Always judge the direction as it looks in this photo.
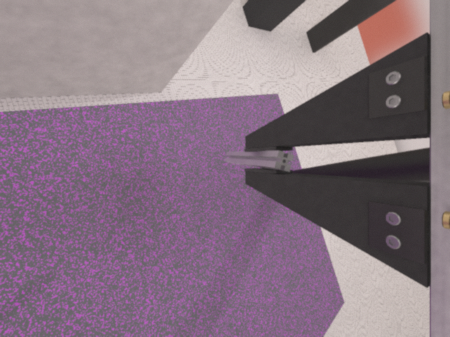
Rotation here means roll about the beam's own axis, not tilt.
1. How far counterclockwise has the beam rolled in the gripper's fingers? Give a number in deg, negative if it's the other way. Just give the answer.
-14.7
